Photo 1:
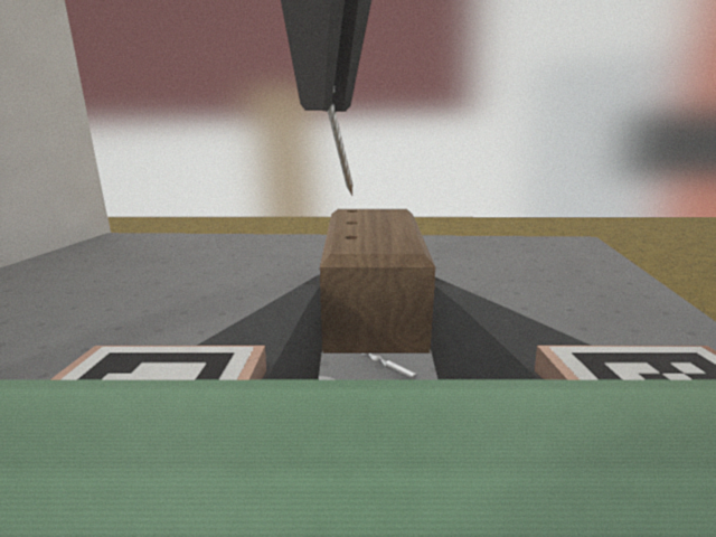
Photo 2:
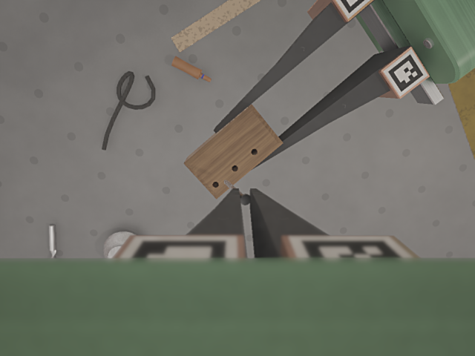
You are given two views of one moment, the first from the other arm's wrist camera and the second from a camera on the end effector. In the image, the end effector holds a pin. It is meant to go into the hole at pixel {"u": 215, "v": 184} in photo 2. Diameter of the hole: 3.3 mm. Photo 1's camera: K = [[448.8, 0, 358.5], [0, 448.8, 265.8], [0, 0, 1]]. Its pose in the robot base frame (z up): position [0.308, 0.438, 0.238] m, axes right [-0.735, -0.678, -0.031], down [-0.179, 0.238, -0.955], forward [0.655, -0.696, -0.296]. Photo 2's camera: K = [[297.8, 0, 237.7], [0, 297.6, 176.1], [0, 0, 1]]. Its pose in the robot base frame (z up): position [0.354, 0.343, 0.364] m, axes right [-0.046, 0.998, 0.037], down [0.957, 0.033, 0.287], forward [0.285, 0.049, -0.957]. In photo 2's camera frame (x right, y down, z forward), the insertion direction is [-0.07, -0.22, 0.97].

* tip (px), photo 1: (352, 195)
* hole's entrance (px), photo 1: (352, 210)
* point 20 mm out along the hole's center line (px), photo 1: (352, 144)
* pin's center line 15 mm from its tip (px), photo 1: (340, 146)
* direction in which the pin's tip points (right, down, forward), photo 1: [0.22, 0.83, 0.51]
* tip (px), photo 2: (224, 180)
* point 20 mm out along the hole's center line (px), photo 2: (215, 195)
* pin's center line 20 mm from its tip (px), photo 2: (237, 192)
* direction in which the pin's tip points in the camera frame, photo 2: [-0.34, -0.26, 0.90]
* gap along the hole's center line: 6.0 mm
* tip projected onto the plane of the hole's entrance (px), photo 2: (223, 177)
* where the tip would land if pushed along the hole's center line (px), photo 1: (352, 215)
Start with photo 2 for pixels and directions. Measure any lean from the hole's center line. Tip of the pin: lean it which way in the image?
Right
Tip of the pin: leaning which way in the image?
Left
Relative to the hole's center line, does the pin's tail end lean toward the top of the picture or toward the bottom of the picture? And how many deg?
3.2° down
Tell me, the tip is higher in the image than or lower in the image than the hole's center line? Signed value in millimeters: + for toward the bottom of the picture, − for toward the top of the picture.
-3.7
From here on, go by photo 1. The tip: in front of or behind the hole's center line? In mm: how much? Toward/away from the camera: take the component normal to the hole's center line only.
5.7 mm in front
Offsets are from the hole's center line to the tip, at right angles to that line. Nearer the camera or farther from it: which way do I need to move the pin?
Farther from it.
